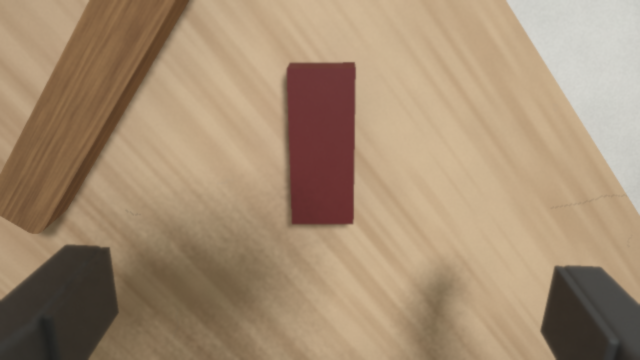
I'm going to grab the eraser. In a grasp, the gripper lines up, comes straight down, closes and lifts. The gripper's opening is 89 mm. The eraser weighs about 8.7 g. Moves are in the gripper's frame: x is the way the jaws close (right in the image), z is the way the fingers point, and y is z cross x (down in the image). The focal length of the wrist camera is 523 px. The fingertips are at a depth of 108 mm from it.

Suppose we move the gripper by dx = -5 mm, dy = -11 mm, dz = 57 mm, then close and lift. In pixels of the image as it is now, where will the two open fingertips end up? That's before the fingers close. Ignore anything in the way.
(171, 146) and (467, 157)

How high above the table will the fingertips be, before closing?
13 mm

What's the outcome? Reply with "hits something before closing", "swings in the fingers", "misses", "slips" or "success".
misses

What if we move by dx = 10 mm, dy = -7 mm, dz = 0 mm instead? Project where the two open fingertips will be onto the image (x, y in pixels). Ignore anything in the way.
(158, 250) and (602, 269)

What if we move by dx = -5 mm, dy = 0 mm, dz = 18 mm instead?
(125, 239) and (498, 254)

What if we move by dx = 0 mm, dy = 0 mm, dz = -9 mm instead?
(93, 306) and (561, 326)
